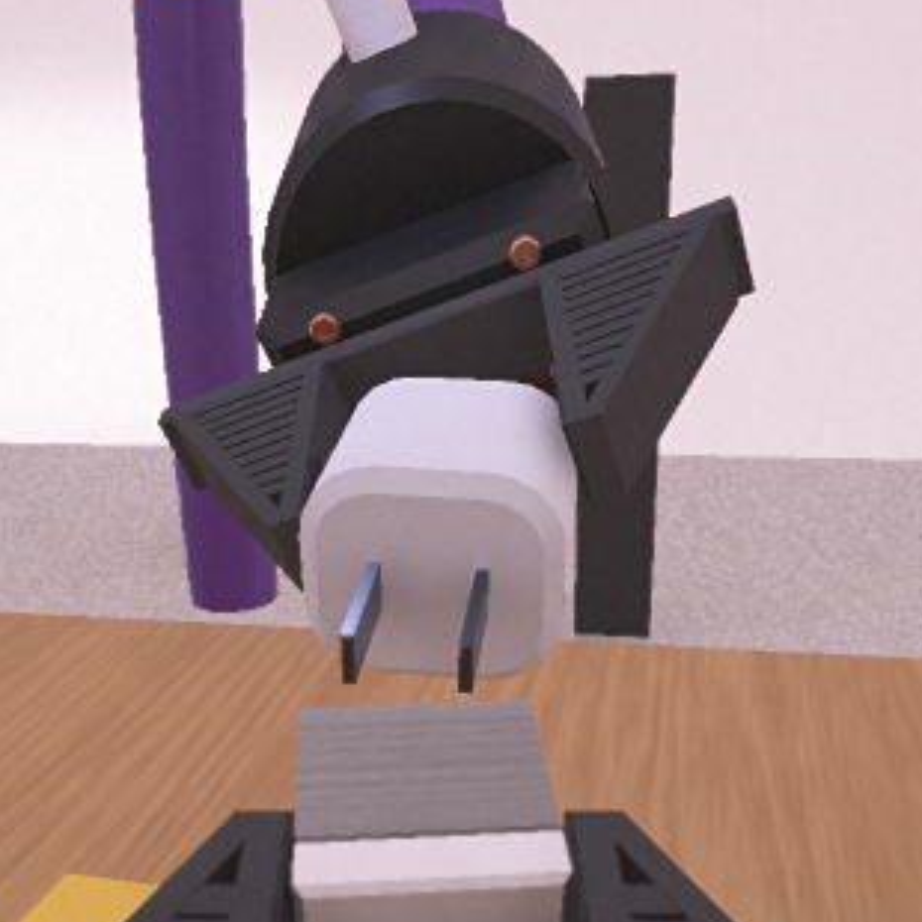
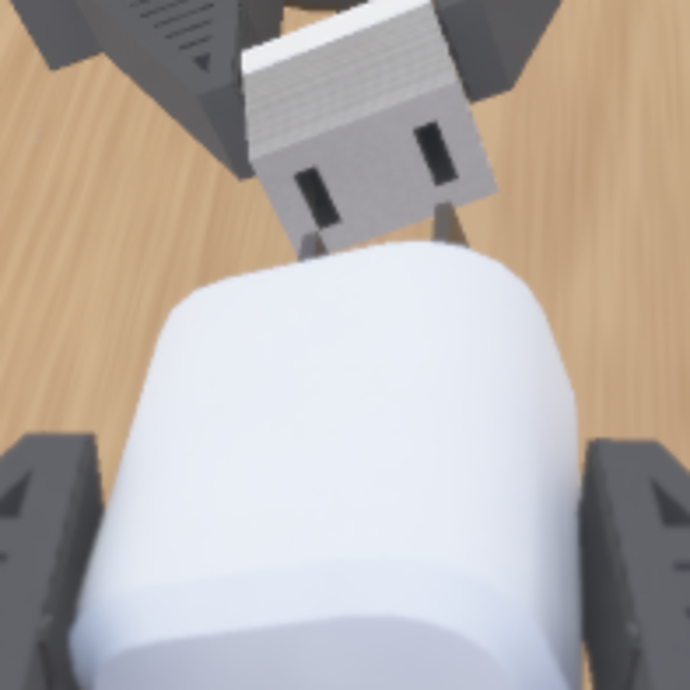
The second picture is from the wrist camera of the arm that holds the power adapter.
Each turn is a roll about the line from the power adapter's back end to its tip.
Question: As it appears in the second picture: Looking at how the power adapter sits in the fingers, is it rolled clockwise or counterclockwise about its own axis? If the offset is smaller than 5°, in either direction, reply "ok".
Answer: Counterclockwise

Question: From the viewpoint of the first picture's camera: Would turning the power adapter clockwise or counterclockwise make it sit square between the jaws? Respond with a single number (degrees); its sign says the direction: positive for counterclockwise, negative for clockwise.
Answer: 21.2

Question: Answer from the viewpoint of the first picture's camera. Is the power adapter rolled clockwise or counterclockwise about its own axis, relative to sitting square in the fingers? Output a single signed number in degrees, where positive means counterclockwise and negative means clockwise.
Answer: -21.2

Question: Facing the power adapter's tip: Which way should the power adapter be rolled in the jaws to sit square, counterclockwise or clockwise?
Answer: Counterclockwise

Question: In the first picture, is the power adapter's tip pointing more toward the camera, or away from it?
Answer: Toward
